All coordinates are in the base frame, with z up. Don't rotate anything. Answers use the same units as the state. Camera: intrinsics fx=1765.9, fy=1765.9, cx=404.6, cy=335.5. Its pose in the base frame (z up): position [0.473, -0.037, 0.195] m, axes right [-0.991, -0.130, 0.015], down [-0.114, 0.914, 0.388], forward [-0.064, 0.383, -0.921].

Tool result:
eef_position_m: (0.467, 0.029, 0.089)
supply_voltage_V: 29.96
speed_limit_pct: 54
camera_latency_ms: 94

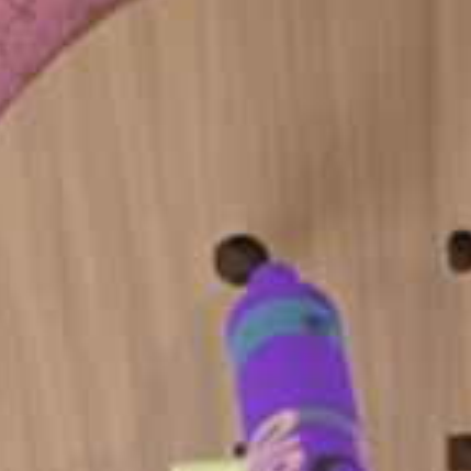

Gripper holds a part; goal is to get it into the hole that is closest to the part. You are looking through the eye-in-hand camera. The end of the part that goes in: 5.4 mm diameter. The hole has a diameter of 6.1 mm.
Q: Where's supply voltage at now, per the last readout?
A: 29.96 V
